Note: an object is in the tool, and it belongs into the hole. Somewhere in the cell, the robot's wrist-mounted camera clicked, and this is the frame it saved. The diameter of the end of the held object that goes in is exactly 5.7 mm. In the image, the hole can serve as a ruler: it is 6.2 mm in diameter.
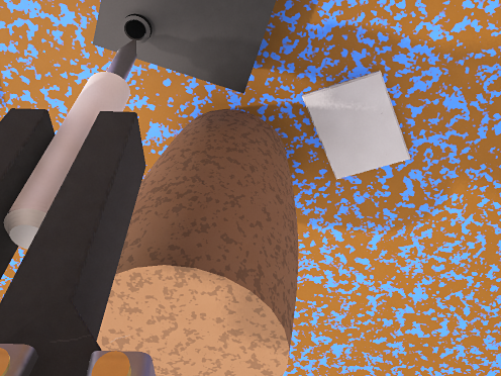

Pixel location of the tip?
(134, 40)

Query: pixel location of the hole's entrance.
(135, 30)

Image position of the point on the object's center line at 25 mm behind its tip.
(109, 88)

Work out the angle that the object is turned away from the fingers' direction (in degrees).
0

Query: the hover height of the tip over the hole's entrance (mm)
1.3

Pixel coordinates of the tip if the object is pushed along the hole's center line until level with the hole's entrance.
(136, 38)

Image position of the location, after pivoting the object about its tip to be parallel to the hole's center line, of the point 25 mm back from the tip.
(102, 75)

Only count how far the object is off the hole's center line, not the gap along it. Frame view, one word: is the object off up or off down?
down

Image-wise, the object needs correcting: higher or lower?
Higher

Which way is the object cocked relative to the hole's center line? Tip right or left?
left

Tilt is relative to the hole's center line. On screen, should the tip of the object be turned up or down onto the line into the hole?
down
